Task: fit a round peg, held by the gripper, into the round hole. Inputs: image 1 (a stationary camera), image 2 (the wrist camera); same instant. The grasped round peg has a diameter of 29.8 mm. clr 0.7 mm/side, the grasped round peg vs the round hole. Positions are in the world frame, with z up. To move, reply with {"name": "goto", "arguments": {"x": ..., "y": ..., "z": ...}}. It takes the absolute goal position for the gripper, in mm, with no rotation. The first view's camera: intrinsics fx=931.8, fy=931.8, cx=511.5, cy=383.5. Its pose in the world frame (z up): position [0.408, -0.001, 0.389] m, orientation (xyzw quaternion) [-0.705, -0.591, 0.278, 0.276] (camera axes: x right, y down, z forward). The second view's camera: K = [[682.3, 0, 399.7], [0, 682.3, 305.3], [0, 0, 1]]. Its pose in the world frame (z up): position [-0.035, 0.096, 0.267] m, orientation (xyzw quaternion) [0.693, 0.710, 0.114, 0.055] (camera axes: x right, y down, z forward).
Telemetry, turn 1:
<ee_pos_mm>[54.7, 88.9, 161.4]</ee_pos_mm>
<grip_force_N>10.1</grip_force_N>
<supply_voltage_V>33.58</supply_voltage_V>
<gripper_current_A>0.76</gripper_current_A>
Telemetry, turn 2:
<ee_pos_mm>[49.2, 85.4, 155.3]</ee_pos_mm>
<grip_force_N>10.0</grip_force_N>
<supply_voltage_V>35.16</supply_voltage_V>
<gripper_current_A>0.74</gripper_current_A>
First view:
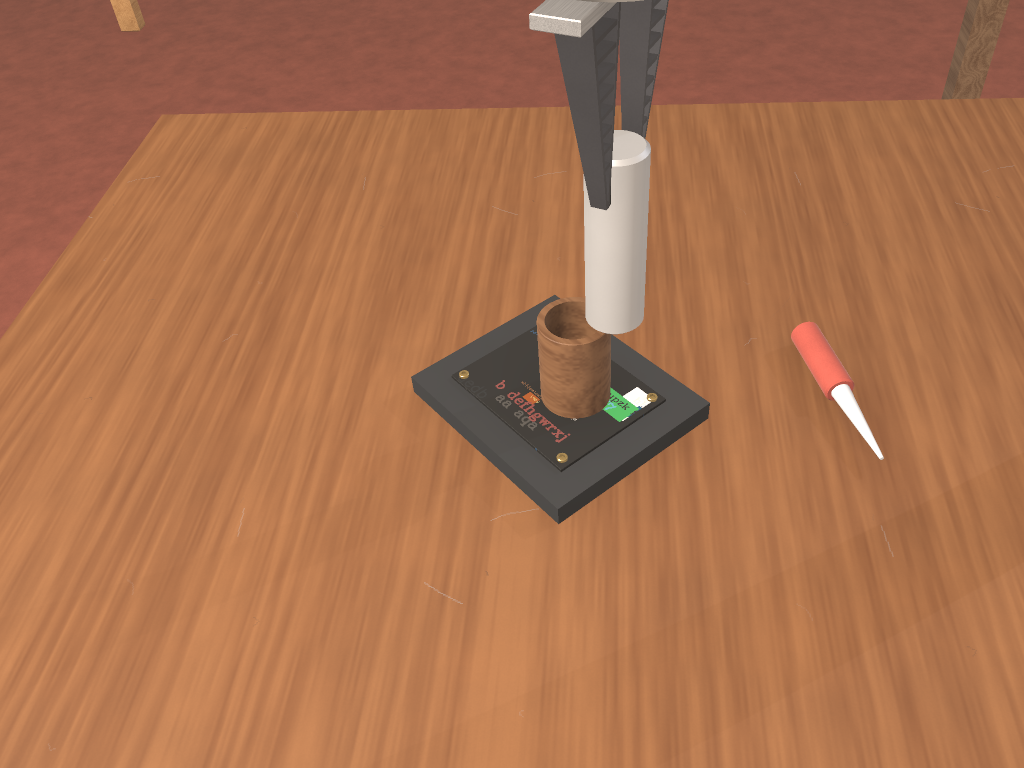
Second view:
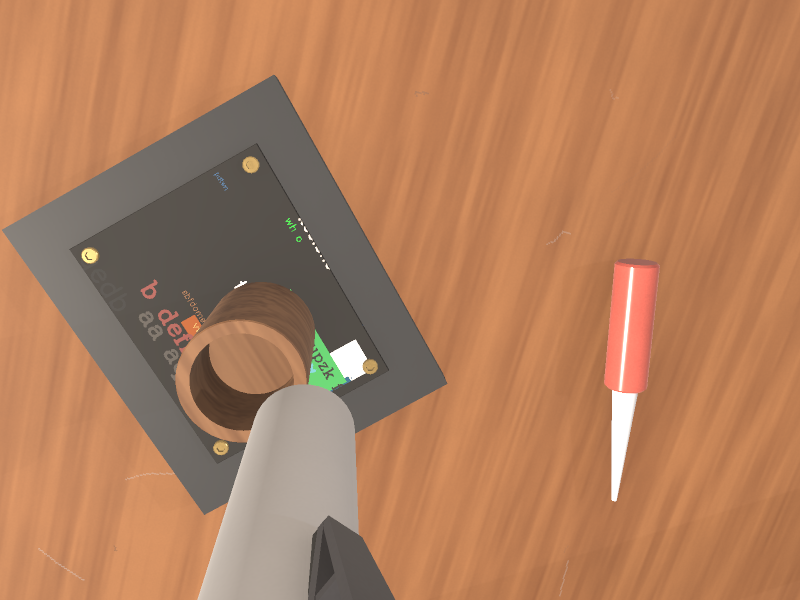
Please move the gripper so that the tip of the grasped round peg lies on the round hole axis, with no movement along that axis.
{"name": "goto", "arguments": {"x": 37.4, "y": 66.3, "z": 155.3}}

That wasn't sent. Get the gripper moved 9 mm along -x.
{"name": "goto", "arguments": {"x": 40.2, "y": 85.4, "z": 155.3}}

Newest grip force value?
10.0 N
